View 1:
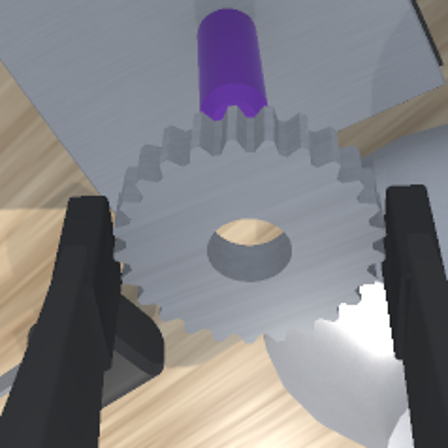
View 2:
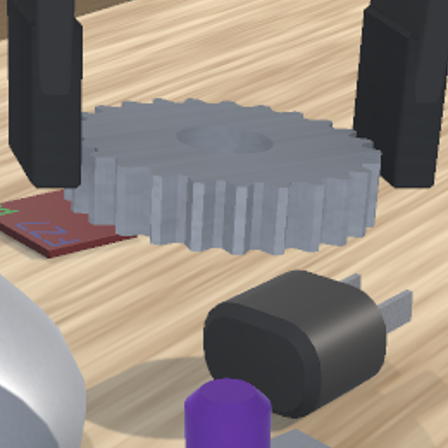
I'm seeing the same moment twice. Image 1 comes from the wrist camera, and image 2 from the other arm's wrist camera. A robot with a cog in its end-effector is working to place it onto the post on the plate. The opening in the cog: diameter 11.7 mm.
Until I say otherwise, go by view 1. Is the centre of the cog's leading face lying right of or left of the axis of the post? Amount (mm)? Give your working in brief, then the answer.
Leading end at (249, 214), post at (234, 119)
Gap along the axis ≈ 25.0 mm
Pushed straight on, it lands at (239, 119)
Its miss has a component of 4.2 px right
Scale that way ≈ 6.14 px/mm
Offset = 4.2 / 6.14 = 0.7 mm
So: Right, 0.7 mm
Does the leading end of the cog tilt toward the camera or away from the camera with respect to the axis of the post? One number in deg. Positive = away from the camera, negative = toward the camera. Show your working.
If it were straight, the cog would be seen about 39° from end-on
It's seen about 40° from end-on
Its rear end leans 40 - 39 = 1° away from the camera, so its leading end points toward the camera
So: -1
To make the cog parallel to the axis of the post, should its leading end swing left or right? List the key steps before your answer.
Leading end at (249, 214)
10 mm back along its center line: (249, 263)
If it were straight, that would be at (254, 261)
The difference has a component of 5.4 px left
At about 7.45 px/mm, that's 5.4 / 7.45 = 0.7 mm
Its rear end leans asin(0.7 / 10) = 4° that way, so its leading end points right
So: Left
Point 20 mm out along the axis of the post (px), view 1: (242, 193)
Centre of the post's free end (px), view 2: (227, 390)
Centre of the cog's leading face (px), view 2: (221, 203)
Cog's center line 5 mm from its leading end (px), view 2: (223, 162)
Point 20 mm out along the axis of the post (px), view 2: (227, 242)
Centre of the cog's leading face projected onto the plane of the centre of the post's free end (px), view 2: (222, 391)
